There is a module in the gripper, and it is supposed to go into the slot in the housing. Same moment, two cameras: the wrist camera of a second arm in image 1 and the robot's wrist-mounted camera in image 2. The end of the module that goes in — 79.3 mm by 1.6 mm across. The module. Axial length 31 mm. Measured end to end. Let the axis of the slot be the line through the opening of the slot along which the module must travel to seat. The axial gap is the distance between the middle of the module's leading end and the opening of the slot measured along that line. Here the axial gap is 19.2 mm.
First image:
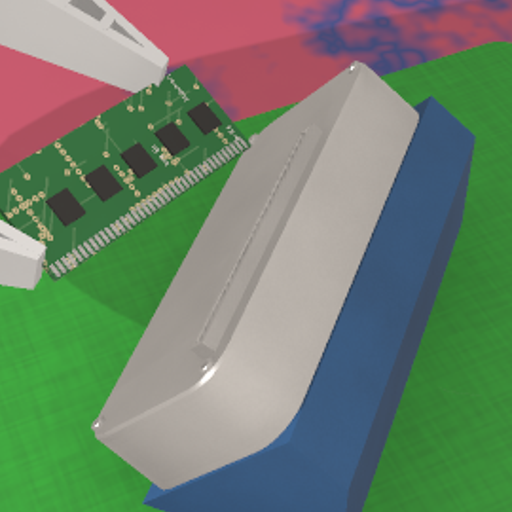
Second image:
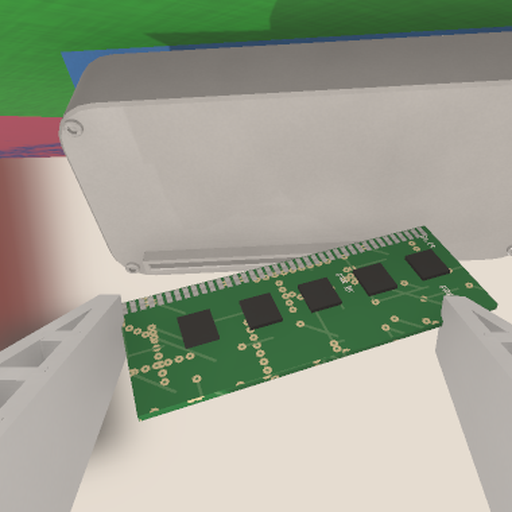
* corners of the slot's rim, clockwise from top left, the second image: (153, 264), (413, 252), (412, 257), (155, 269)
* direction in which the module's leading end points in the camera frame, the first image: [0.63, 0.77, -0.11]
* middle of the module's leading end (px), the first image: (160, 209)
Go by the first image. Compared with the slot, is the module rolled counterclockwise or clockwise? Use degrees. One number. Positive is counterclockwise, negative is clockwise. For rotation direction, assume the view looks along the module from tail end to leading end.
-4
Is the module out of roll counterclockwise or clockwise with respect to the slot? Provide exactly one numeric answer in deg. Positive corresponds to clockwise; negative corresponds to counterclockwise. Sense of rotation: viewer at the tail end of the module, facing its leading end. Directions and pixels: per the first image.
+4
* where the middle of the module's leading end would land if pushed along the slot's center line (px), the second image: (281, 209)
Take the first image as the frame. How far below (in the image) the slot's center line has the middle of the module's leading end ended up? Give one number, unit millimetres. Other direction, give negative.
+12.9
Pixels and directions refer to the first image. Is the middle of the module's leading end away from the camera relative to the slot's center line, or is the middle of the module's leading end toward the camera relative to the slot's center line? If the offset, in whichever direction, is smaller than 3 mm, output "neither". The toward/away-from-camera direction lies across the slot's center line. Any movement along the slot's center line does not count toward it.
away
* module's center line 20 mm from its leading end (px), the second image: (314, 320)
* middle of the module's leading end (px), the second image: (282, 263)
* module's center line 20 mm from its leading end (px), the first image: (114, 152)
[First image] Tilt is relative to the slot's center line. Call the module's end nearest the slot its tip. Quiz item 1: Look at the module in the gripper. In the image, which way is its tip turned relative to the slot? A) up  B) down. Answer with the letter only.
B
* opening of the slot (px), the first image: (256, 227)
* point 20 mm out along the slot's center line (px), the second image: (283, 315)
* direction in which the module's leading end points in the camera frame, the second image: [-0.35, -0.62, 0.70]
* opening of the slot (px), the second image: (283, 261)
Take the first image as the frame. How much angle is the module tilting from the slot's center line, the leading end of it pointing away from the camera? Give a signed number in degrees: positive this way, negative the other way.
-18
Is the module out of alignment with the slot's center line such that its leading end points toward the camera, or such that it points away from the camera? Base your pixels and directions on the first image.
toward
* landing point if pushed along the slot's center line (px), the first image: (212, 253)
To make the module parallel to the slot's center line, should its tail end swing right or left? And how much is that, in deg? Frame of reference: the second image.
19° left
